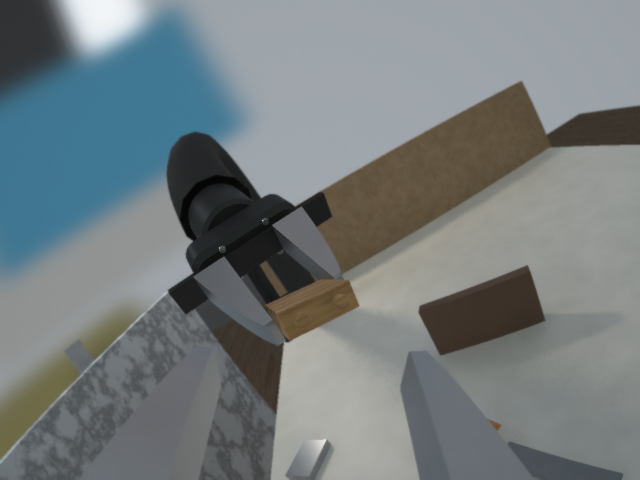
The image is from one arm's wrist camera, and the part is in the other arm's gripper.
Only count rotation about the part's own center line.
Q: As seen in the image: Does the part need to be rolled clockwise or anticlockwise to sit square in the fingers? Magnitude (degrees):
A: Anticlockwise, 11°
